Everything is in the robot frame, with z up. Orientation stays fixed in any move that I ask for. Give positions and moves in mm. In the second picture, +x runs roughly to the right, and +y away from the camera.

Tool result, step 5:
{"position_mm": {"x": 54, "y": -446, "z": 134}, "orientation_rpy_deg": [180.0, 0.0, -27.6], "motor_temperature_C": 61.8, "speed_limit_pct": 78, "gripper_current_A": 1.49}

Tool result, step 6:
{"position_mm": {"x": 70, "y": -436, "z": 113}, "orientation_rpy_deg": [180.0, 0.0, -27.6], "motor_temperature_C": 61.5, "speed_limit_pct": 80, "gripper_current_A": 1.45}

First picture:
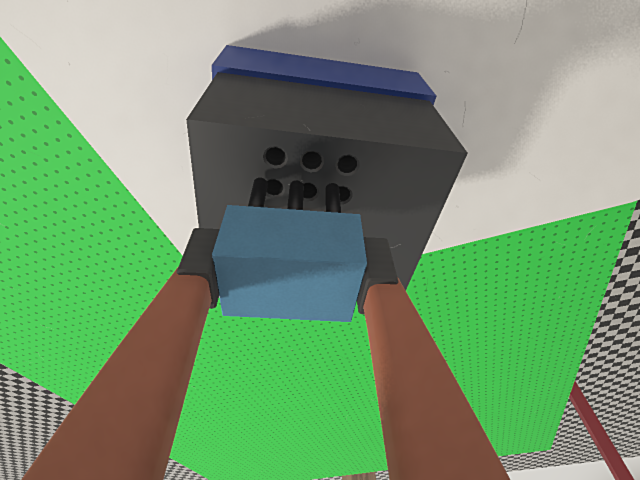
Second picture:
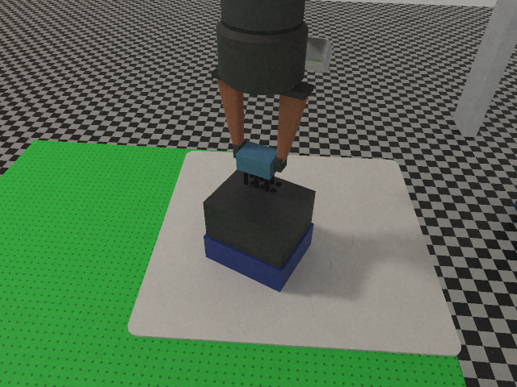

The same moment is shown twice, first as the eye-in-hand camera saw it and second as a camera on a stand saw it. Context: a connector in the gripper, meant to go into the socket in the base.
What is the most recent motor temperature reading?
61.5 C
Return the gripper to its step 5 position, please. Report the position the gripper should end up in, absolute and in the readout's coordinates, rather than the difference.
{"x": 54, "y": -446, "z": 134}
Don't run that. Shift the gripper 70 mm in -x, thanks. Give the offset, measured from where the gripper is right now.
{"x": -70, "y": 0, "z": 0}
